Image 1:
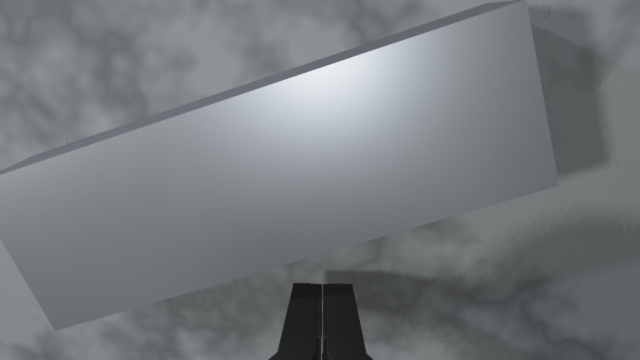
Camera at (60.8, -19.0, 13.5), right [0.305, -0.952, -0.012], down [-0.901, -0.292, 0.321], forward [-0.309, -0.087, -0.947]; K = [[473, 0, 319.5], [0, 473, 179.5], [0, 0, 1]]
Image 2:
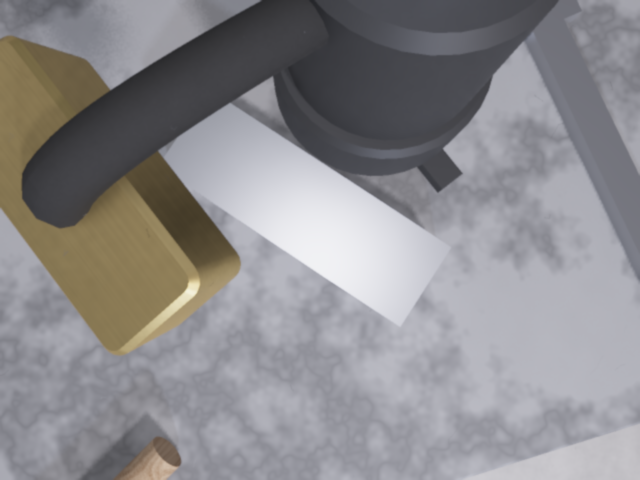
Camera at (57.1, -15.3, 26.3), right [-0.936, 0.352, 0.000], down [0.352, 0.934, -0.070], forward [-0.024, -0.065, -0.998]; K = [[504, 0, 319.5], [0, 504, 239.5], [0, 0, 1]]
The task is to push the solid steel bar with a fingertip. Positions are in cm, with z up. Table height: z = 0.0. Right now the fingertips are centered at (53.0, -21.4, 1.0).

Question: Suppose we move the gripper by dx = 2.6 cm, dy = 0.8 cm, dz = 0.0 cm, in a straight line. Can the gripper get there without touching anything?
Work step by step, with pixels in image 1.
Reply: Path of the gripper's tip: (322, 301) to (323, 217)
Height above the table: 1.0 cm to 1.0 cm
After 1.6 cm, a finger hits the solid steel bar at (293, 234).
Answer: No.
